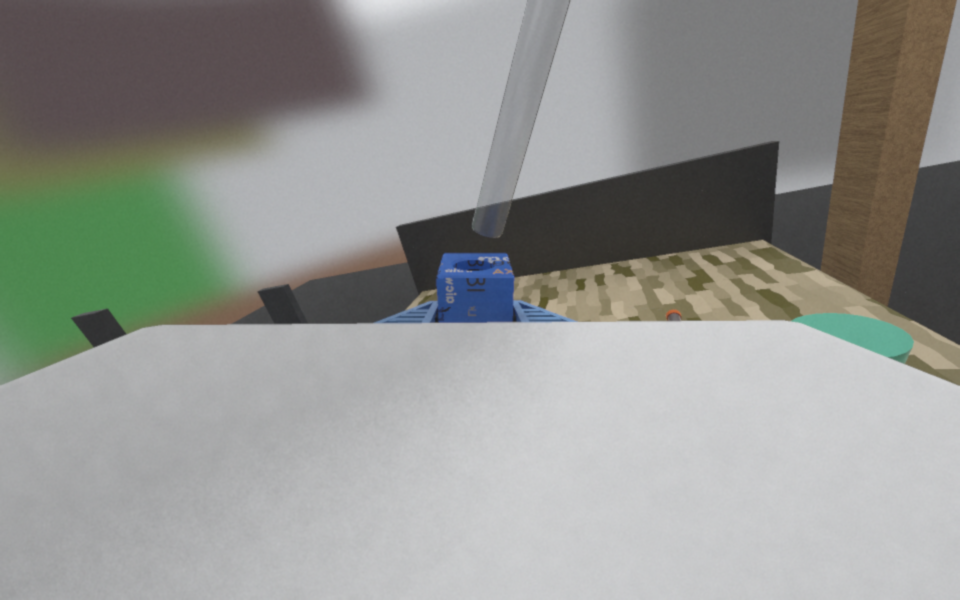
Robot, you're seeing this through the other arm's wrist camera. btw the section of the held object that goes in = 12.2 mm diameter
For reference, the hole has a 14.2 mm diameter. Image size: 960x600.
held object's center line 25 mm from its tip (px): (504, 165)
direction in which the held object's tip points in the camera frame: [-0.24, 0.84, 0.48]
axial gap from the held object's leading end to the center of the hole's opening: 6.8 mm
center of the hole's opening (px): (473, 263)
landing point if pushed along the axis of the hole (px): (486, 249)
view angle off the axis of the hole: 72°
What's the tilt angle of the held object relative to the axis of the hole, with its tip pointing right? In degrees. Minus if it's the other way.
-14
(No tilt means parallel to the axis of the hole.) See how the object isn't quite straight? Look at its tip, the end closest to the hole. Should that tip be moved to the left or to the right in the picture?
Right
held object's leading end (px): (486, 232)
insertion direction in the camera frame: [0.00, 0.91, 0.41]
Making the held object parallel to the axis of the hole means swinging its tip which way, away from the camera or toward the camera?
toward
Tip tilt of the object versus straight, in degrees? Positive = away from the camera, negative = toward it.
+6°
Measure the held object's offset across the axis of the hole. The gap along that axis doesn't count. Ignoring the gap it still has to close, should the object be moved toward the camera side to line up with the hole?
Yes
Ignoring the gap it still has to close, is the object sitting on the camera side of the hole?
No
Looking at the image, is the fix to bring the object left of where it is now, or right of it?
The fix is to bring it left.
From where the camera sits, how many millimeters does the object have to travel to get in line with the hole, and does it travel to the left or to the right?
4.7 mm, to the left
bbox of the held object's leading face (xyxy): [472, 226, 499, 237]
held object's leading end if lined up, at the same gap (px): (473, 244)
